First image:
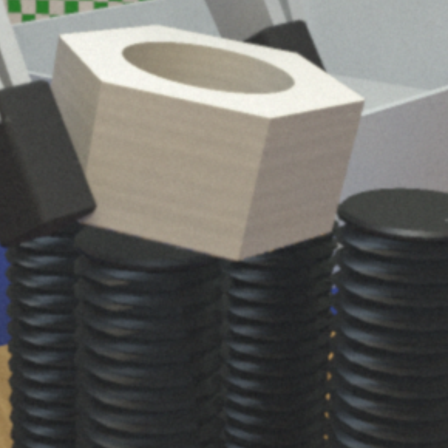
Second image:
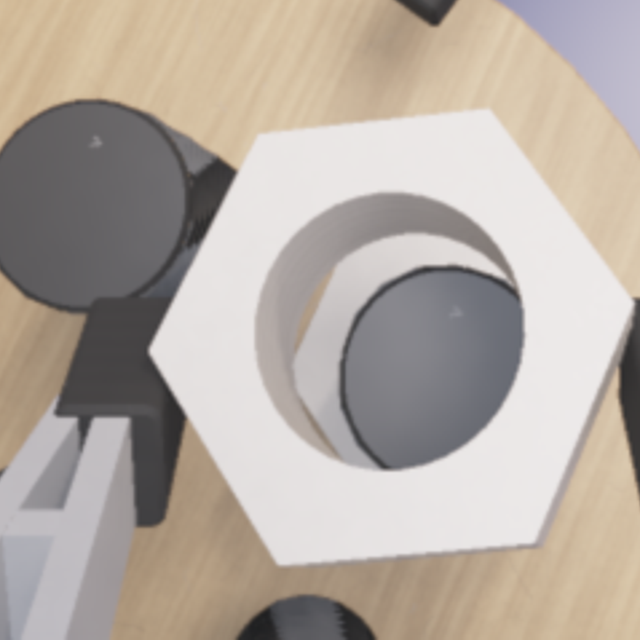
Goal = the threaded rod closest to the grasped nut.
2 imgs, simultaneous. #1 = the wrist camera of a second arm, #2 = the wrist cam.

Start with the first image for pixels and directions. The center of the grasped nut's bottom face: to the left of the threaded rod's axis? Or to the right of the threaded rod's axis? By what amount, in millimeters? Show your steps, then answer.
Leading end at (180, 197), threaded rod at (152, 235)
Gap along the axis ≈ 4.8 mm
Pushed straight on, it lands at (179, 233)
Its miss has a component of 27.4 px to the right
Scale that way ≈ 8.07 px/mm
Offset = 27.4 / 8.07 = 3.4 mm
So: Right, 3.4 mm

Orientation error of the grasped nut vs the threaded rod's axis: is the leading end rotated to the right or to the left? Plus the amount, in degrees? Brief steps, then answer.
Leading end at (180, 197)
10 mm back along its center line: (196, 121)
If it were straight, that would be at (181, 119)
The difference has a component of 14.3 px to the right
At about 8.35 px/mm, that's 14.3 / 8.35 = 1.7 mm
Its rear end leans asin(1.7 / 10) = 10° that way, so its leading end points to the left
So: Left, 10°

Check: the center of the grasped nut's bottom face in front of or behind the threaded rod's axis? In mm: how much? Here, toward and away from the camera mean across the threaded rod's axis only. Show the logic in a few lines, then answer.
Leading end at (180, 197), threaded rod at (152, 235)
Gap along the axis ≈ 4.8 mm
Pushed straight on, it lands at (179, 233)
Its miss has a component of 1.8 px away from the viewer
Scale that way ≈ 2.65 px/mm
Offset = 1.8 / 2.65 = 0.7 mm
So: Behind, 0.7 mm

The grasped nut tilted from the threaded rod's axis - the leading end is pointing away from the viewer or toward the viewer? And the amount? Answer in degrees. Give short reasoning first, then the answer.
Leading end at (180, 197)
10 mm back along its center line: (196, 121)
If it were straight, that would be at (181, 119)
The difference has a component of 1.0 px toward the viewer
At about 2.03 px/mm, that's 1.0 / 2.03 = 0.5 mm
Its rear end leans asin(0.5 / 10) = 3° that way, so its leading end points away from the viewer
So: Away, 3°
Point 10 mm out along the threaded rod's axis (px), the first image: (153, 158)
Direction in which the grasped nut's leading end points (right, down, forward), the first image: [-0.13, 0.92, 0.37]
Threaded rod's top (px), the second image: (447, 377)
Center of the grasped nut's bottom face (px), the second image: (413, 356)
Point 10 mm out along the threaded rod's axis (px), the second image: (447, 382)
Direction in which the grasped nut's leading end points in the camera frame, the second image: [0.12, 0.38, 0.92]
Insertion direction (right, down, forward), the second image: [0.03, 0.23, 0.97]
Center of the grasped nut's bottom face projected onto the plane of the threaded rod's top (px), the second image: (414, 354)
